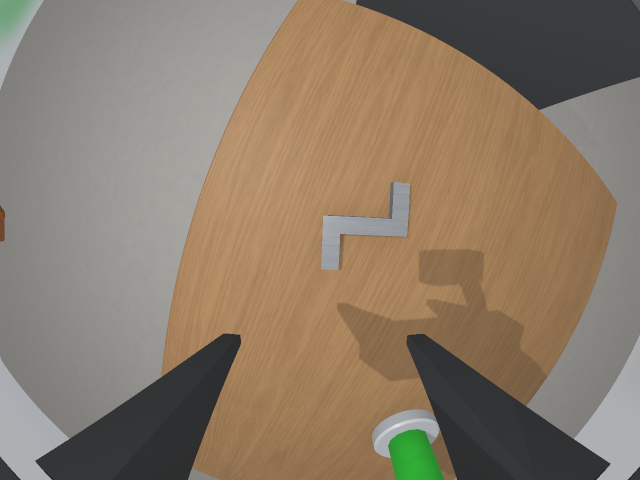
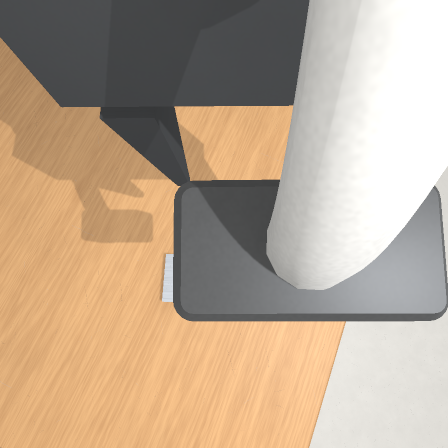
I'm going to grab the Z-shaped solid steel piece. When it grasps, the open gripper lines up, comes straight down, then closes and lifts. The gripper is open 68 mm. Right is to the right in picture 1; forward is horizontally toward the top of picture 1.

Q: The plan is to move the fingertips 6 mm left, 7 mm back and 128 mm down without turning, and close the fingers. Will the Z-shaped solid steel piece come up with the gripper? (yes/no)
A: no
